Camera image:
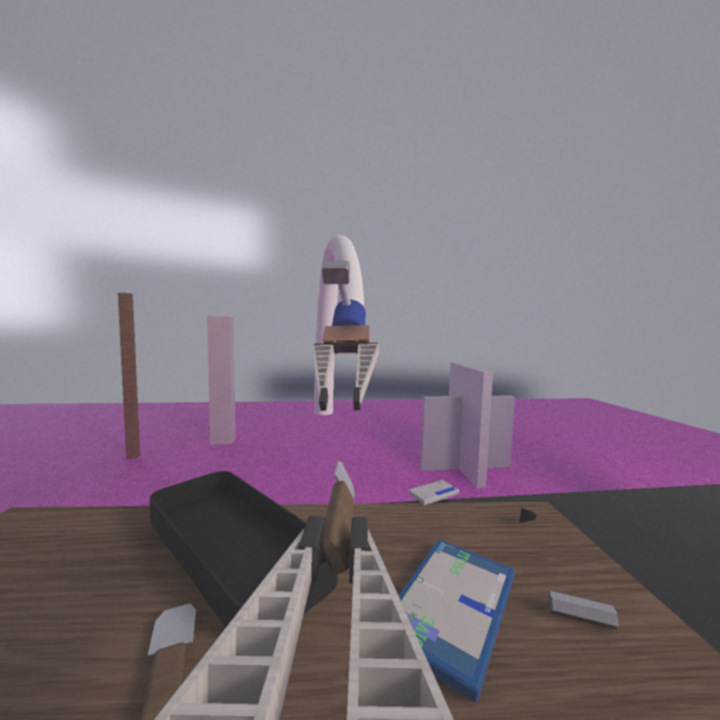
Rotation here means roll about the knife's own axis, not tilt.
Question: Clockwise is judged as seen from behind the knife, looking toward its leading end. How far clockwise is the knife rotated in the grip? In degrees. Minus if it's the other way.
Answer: -27

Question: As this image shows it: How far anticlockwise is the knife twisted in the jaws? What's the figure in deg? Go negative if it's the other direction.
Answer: 27

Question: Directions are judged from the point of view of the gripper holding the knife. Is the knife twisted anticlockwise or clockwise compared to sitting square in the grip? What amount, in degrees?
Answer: 27 degrees anticlockwise

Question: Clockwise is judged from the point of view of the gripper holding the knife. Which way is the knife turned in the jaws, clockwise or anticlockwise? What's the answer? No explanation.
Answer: anticlockwise
